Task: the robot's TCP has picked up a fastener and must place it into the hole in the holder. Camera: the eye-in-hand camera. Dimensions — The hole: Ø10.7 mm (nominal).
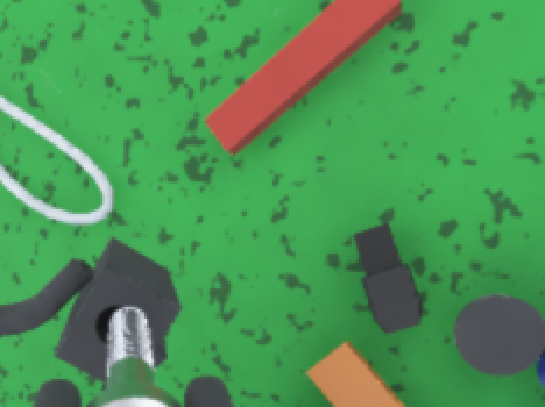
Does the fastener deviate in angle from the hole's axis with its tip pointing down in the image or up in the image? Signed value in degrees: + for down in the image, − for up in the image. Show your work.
Tip at (129, 324)
30 mm back along its center line: (131, 374)
If it were straight, that would be at (129, 362)
The difference has a component of 12.5 px down in the image
At about 4.6 px/mm, that's 12.5 / 4.6 = 2.7 mm
Its tail end leans asin(2.7 / 30) = 5° that way, so its tip points up in the image
Answer: -5

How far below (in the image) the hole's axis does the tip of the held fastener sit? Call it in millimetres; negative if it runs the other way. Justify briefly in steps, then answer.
Tip at (129, 324), hole at (116, 326)
Gap along the axis ≈ 1.0 mm
Pushed straight in, it lands at (129, 323)
Its miss has a component of 2.3 px up in the image
Scale that way ≈ 3.84 px/mm
Offset = 2.3 / 3.84 = 0.6 mm
Answer: -0.6

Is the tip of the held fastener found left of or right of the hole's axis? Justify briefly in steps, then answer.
Tip at (129, 324), hole at (116, 326)
Gap along the axis ≈ 1.0 mm
Pushed straight in, it lands at (129, 323)
Its miss has a component of 12.4 px right
Scale that way ≈ 3.98 px/mm
Offset = 12.4 / 3.98 = 3.1 mm
Answer: right
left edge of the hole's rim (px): (95, 326)
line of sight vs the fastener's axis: 20 degrees
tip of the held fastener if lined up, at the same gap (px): (116, 327)
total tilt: 5 degrees
